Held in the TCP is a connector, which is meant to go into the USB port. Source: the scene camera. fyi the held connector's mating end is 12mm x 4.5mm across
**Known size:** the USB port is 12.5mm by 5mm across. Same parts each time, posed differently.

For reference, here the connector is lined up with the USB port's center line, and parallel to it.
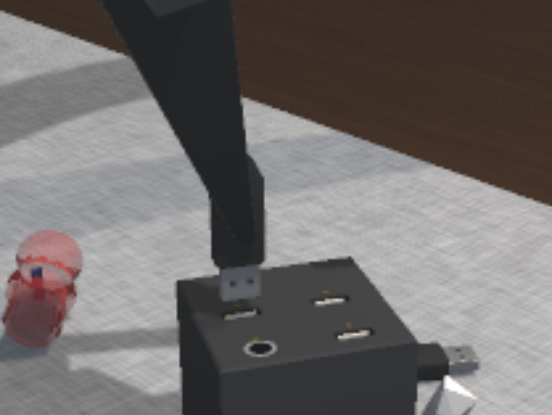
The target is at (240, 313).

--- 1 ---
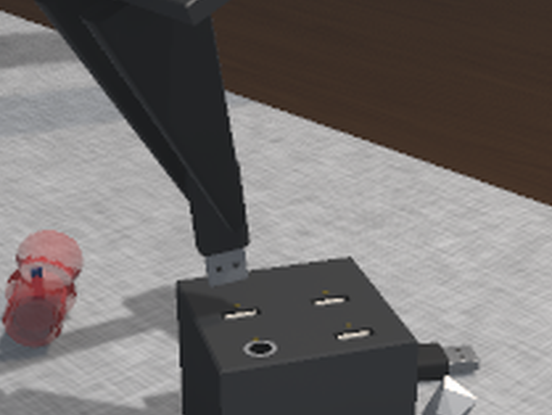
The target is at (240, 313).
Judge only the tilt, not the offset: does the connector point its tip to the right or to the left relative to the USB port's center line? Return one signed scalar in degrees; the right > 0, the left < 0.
5
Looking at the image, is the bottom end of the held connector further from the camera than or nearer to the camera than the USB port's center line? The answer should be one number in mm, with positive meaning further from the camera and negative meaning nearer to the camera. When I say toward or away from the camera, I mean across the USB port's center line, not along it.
-0.9
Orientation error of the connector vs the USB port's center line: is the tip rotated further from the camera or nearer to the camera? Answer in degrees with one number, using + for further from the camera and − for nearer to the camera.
5
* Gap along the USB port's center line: 12.3 mm

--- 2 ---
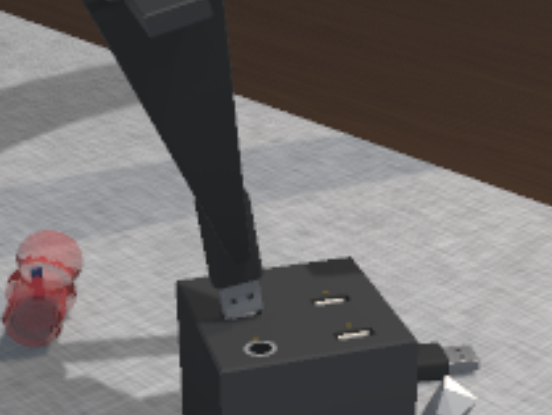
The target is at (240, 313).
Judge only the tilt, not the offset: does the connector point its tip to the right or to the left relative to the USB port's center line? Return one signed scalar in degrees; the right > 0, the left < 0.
8
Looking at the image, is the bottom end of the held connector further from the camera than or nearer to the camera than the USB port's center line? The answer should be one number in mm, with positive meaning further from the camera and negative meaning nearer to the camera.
-2.7
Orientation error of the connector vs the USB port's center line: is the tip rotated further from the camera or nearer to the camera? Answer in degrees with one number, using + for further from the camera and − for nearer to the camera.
4
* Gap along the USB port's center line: 2.1 mm

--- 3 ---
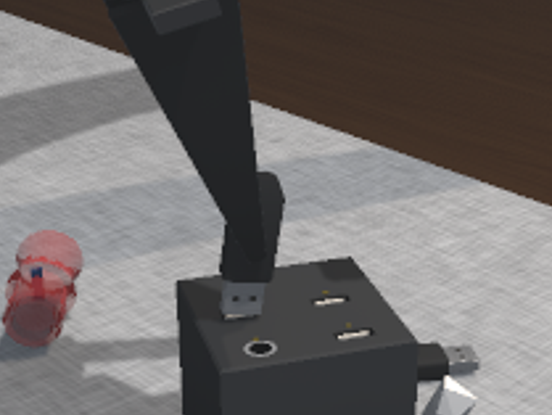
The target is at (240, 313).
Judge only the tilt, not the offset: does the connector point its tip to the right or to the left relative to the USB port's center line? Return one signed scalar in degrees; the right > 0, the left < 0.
-9
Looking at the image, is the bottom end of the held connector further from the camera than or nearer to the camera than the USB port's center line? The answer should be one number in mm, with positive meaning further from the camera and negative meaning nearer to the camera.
-3.9
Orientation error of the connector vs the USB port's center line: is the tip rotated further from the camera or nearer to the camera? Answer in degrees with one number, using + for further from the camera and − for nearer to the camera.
0
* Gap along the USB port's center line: 2.7 mm

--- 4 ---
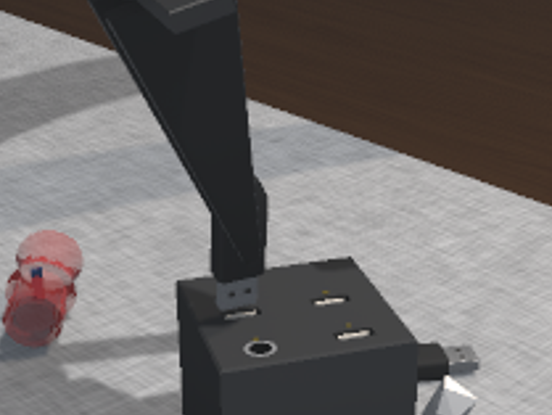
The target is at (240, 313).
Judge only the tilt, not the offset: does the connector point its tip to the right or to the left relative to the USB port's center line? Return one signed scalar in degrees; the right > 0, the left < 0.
-3
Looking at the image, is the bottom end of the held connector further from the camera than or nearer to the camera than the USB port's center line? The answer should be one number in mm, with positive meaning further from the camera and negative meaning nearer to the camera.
-1.0
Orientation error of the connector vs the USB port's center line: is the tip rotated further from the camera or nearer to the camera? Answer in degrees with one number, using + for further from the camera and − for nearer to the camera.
11
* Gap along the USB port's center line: 4.0 mm

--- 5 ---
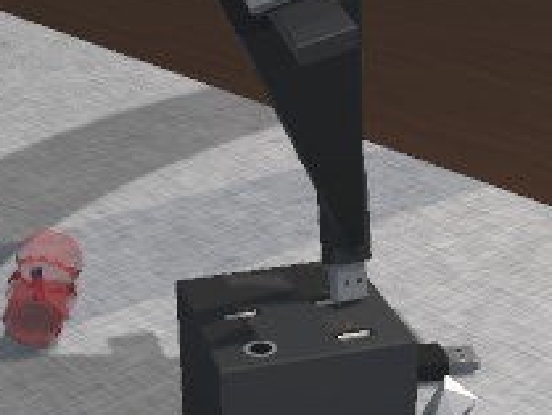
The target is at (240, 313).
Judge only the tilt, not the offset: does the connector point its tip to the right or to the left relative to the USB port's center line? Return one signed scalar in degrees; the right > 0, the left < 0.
3
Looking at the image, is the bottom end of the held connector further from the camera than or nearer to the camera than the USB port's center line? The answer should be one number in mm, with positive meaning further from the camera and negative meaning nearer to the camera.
4.7
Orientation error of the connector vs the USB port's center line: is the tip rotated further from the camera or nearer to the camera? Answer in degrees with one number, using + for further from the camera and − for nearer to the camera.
-16
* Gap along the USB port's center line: 1.9 mm

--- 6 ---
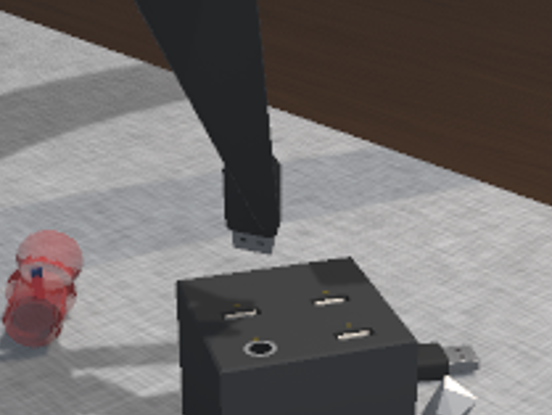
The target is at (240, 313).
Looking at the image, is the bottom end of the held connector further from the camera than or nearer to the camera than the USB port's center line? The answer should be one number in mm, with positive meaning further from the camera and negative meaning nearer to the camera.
1.1
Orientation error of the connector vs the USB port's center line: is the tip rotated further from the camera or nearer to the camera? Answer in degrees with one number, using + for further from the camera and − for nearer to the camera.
32
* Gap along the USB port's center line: 22.4 mm

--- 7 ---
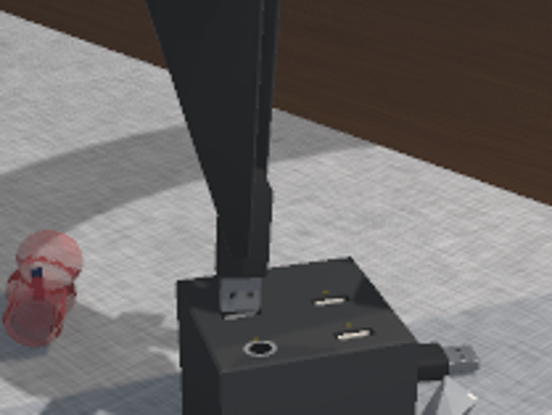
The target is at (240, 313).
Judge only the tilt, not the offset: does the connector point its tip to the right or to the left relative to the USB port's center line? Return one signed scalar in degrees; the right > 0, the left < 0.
-5
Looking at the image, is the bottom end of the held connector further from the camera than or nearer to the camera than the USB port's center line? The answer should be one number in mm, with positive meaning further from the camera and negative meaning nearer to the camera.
1.7
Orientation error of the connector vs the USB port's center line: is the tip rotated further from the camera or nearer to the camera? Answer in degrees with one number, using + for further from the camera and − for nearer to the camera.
-3
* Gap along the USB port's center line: 0.7 mm
